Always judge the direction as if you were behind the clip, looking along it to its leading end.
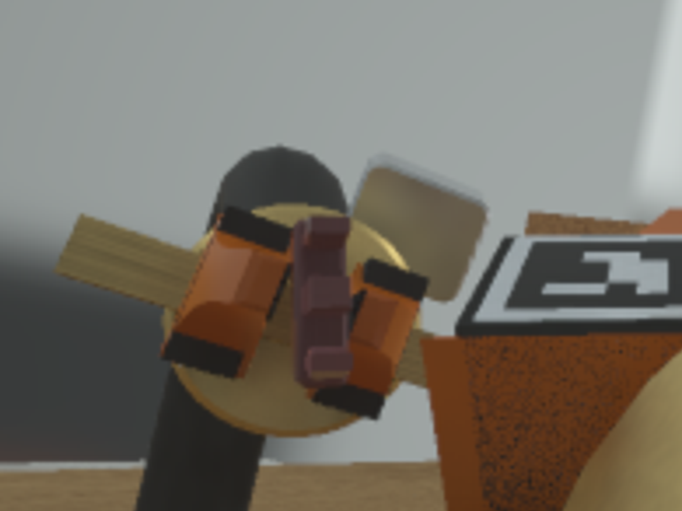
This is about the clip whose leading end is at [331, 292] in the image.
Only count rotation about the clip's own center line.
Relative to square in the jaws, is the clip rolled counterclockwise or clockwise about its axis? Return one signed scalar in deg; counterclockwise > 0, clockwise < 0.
-20.6
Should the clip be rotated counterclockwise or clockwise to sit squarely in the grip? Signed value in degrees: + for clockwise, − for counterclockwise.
-20.6
